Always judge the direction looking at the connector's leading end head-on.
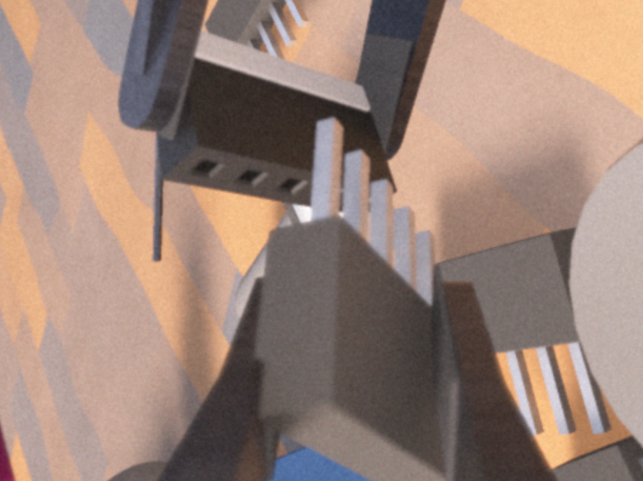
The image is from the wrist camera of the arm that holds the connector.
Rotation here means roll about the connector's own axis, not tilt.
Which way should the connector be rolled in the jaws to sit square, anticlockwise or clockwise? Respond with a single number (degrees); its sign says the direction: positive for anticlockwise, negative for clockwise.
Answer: +26
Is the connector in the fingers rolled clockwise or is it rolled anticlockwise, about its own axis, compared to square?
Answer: clockwise
